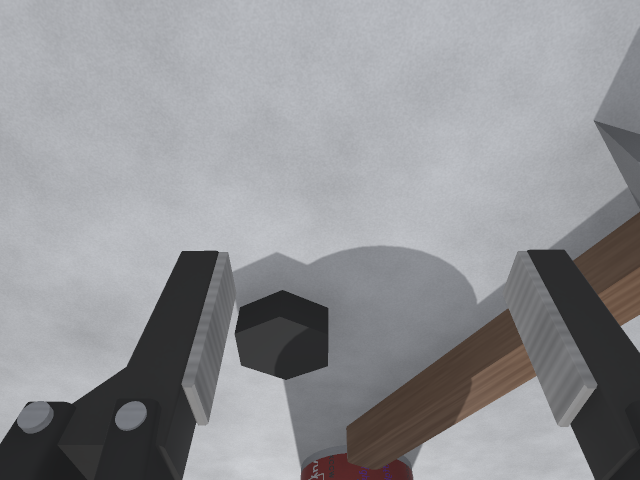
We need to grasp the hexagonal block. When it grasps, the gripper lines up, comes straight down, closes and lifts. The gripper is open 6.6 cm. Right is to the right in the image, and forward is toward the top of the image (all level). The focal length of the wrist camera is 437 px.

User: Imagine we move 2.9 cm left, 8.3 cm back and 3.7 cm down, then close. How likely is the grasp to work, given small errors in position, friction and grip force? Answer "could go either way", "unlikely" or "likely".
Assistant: could go either way
